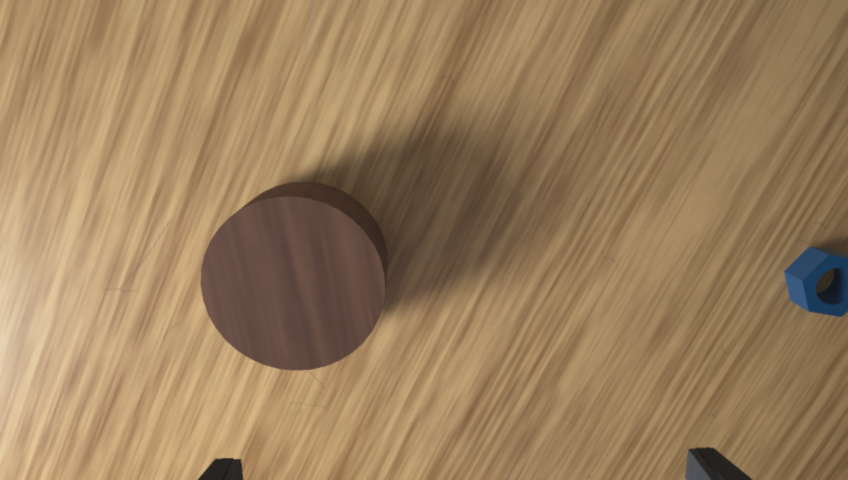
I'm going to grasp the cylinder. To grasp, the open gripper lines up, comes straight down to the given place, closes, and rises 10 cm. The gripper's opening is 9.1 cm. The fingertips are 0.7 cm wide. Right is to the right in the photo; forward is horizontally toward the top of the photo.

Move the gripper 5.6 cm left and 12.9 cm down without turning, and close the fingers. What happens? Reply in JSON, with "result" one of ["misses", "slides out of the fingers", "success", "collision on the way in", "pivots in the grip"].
{"result": "success"}
